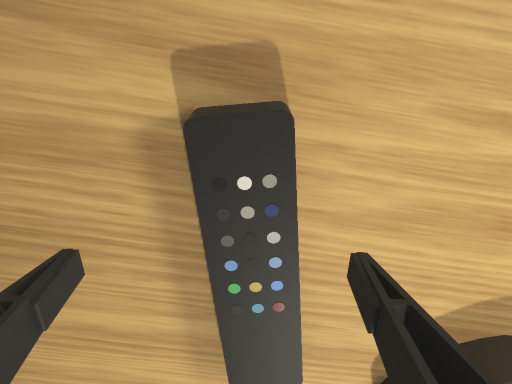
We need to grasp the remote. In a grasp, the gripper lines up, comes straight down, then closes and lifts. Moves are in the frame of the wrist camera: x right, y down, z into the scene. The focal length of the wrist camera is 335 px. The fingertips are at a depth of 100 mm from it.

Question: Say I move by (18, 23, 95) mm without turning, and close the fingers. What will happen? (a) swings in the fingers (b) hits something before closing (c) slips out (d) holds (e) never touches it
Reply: d

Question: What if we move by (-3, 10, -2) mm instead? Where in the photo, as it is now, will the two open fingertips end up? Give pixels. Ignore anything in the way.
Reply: (67, 297) and (338, 300)

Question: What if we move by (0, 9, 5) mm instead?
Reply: (91, 287) and (345, 289)
